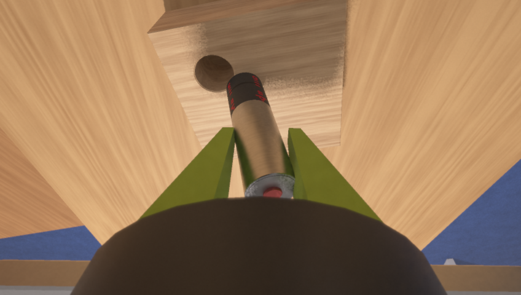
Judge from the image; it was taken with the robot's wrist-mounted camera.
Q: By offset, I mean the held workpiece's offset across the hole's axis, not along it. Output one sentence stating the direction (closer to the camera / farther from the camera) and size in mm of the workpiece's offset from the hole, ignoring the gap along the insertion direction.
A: The workpiece is 3 mm farther from the camera.

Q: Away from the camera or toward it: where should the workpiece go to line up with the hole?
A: Toward it

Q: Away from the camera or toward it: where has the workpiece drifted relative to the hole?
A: Away from it

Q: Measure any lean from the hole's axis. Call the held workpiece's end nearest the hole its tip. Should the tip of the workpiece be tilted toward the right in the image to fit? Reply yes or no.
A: yes

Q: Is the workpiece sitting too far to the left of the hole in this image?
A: No

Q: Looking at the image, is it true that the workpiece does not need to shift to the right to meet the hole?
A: Yes

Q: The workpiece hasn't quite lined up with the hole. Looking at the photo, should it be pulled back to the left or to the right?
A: It should be pulled back to the left.
